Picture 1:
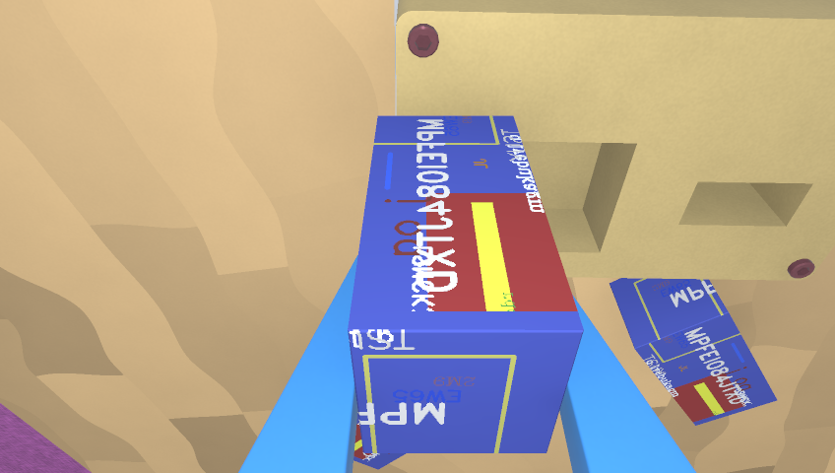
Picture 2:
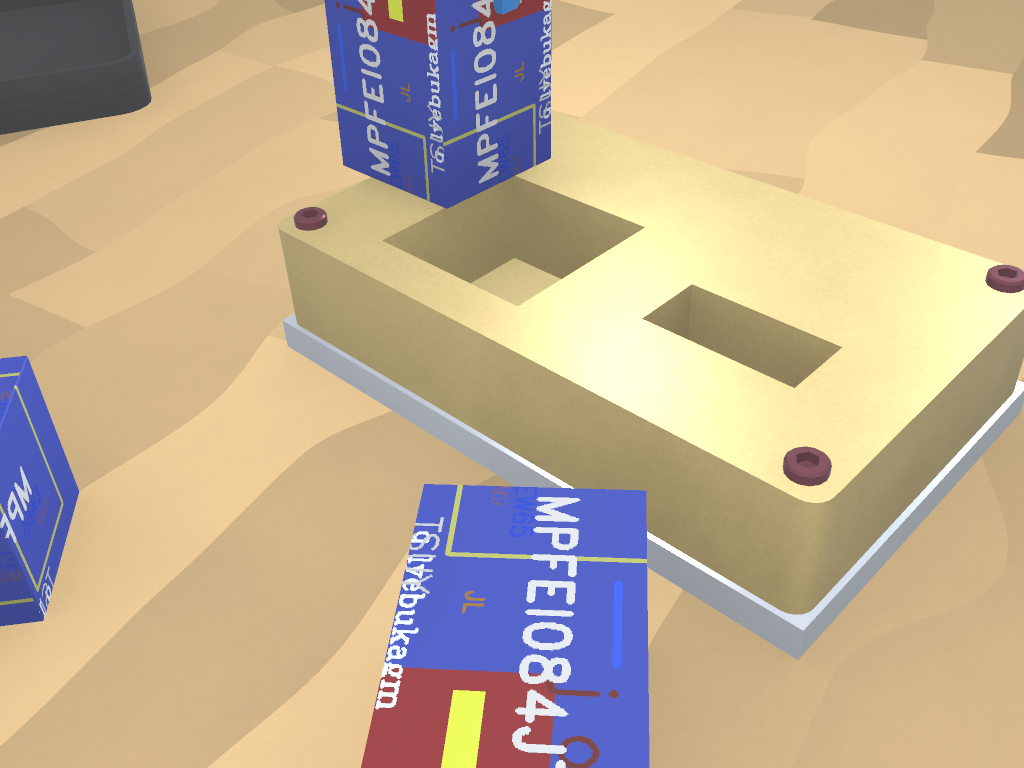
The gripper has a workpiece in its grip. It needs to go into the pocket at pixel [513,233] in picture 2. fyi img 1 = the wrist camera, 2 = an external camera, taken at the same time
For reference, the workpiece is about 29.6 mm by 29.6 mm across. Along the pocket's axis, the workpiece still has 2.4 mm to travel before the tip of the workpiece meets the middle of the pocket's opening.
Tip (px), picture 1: (443, 173)
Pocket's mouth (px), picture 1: (549, 201)
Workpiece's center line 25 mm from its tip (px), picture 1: (448, 240)
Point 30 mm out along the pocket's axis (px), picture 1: (577, 288)
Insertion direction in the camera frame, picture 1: [0.00, -0.65, 0.76]
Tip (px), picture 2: (447, 162)
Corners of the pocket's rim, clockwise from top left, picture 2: (382, 240), (510, 174), (645, 227), (517, 306)
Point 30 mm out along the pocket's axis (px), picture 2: (506, 77)
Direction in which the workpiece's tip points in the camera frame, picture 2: [0.02, 0.81, 0.58]
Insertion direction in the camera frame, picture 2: [0.04, 0.79, 0.61]
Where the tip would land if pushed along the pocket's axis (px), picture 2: (448, 173)
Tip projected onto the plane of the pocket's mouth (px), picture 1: (443, 168)
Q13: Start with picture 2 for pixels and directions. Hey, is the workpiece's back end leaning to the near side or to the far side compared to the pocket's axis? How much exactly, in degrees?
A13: Far side, 2°
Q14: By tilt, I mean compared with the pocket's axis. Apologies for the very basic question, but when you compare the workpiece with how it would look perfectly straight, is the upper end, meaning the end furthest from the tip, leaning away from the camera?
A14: Yes
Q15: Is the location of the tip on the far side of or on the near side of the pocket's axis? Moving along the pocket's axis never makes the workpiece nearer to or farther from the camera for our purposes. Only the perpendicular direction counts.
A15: Far side
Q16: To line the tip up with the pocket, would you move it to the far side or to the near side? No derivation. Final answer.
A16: Near side
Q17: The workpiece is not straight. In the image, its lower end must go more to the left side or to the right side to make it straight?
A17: right
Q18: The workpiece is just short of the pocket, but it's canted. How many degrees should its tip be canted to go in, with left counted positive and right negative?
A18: -2°
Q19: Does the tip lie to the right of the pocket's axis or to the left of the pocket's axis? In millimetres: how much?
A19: Left, 12 mm
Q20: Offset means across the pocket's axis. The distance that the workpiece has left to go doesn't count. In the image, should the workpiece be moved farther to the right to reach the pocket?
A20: Yes
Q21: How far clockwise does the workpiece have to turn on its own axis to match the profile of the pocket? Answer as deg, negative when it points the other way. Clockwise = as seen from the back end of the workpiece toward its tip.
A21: 1
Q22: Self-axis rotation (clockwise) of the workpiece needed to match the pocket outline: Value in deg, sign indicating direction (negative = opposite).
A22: 1
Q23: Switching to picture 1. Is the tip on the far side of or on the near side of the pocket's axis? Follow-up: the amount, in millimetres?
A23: Near side, 17 mm
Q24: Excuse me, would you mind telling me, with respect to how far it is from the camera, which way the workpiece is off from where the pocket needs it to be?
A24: Too near the camera
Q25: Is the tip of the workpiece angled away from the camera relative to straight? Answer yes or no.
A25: yes
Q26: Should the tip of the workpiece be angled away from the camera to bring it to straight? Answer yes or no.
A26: no
